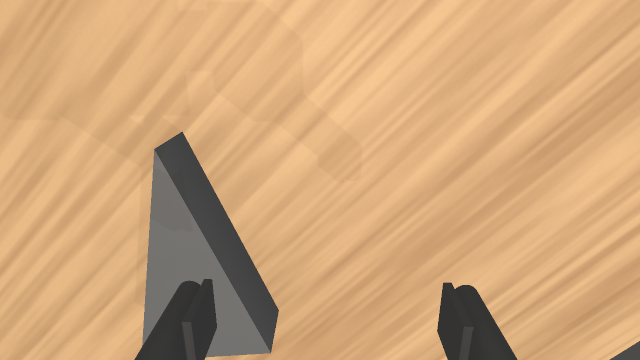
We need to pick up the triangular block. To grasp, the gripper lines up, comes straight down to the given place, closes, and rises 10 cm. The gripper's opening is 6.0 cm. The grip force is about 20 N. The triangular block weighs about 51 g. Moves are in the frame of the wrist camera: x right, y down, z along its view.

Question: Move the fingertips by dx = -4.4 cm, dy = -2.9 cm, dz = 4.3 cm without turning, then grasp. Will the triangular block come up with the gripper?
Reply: Yes.

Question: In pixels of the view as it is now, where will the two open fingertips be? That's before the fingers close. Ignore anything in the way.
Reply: (129, 191) and (287, 193)

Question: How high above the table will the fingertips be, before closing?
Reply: 0.9 cm

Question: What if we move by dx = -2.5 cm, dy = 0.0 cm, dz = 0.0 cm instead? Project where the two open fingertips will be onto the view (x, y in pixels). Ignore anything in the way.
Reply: (123, 303) and (346, 306)

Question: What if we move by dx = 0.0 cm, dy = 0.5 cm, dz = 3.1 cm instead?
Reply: (239, 290) and (412, 293)

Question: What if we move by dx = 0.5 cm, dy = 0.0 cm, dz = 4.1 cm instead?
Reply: (259, 268) and (420, 271)

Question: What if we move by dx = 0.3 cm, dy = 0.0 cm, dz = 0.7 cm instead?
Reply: (233, 295) and (443, 298)

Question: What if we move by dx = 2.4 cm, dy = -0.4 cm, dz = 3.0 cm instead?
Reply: (308, 263) and (483, 266)
